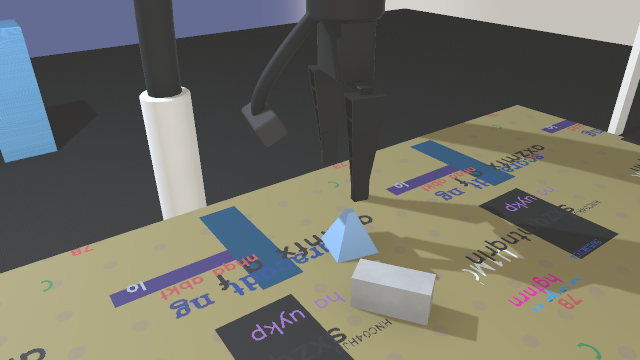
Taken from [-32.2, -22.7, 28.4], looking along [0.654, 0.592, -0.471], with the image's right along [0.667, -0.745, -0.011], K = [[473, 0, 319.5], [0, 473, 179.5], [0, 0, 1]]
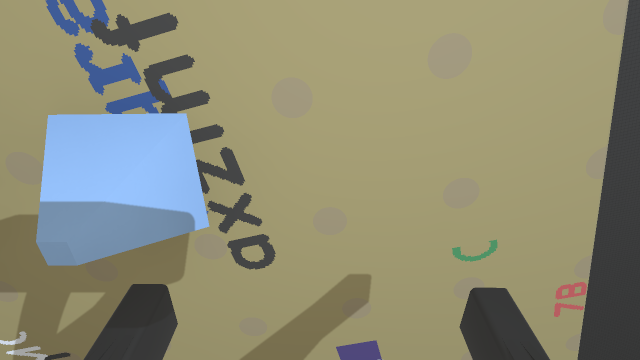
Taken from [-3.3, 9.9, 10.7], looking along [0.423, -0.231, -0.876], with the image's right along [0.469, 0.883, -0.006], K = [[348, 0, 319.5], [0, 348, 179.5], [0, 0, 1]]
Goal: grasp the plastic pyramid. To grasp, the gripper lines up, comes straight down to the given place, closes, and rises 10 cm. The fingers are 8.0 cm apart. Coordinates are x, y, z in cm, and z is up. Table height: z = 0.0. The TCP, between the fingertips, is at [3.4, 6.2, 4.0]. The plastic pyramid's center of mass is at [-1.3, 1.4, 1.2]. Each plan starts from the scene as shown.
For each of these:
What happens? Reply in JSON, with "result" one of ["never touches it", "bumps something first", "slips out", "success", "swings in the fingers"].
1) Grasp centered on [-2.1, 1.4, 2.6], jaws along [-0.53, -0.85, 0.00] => {"result": "success"}
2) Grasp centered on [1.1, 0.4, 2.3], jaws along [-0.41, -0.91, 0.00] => {"result": "never touches it"}
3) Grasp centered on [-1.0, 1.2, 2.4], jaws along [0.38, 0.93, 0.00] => {"result": "success"}
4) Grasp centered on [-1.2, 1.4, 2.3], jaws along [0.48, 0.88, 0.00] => {"result": "success"}
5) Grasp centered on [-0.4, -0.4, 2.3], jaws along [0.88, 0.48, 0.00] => {"result": "slips out"}
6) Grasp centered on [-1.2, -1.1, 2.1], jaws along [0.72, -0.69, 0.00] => {"result": "slips out"}
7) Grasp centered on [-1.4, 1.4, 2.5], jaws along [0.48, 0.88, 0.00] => {"result": "success"}
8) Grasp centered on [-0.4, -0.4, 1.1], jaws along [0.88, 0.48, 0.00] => {"result": "slips out"}
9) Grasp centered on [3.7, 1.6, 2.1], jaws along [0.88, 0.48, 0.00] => {"result": "bumps something first"}
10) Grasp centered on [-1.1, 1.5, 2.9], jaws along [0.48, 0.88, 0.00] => {"result": "success"}
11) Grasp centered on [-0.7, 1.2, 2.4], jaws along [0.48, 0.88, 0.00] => {"result": "success"}
